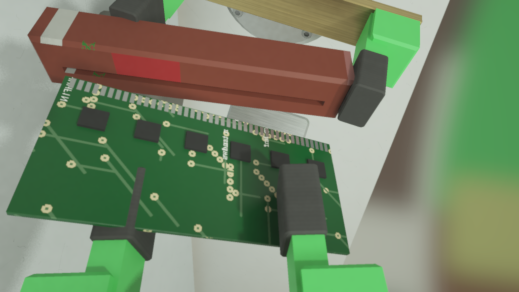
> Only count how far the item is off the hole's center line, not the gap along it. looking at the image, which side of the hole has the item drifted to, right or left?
right
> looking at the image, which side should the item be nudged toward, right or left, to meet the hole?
left
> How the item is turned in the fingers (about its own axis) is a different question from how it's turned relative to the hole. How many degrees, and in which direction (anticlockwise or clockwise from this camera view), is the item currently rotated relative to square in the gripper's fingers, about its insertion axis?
24°, clockwise
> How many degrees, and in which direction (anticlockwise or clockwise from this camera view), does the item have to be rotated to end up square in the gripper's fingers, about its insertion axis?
24°, anticlockwise
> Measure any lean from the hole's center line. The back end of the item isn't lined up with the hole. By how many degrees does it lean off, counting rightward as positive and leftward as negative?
+4°
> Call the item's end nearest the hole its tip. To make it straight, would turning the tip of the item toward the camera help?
Yes
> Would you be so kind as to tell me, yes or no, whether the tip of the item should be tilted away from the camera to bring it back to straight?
No
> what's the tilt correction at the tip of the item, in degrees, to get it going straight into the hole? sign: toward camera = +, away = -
+2°
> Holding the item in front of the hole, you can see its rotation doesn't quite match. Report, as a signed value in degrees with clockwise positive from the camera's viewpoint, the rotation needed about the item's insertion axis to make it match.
-16 degrees
